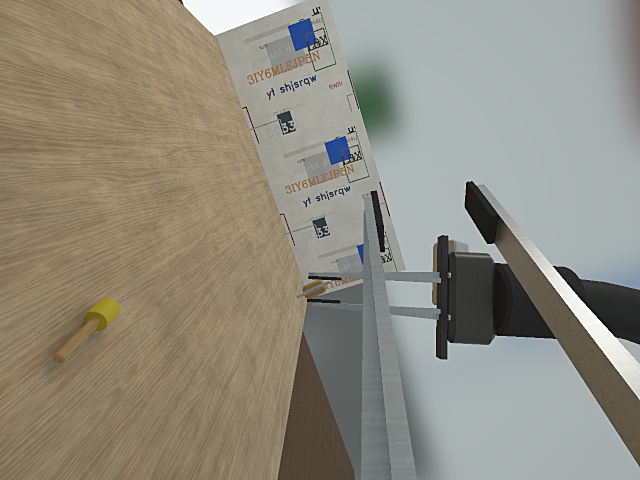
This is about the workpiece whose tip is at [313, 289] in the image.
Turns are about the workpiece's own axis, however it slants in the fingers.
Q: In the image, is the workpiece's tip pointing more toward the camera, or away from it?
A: Toward
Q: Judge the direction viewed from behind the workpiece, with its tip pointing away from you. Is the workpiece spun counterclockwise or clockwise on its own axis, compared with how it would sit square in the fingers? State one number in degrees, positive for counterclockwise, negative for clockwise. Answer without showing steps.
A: -28
